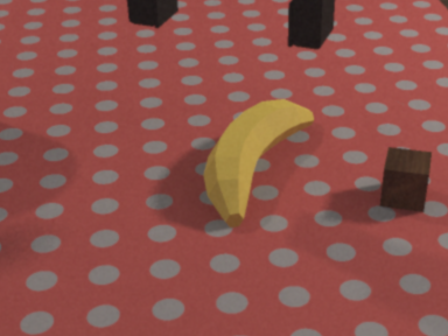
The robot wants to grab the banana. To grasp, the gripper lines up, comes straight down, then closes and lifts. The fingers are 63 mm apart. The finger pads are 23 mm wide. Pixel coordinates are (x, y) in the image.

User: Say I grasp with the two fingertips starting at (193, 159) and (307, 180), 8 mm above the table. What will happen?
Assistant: It's held firmly, and lifts cleanly.
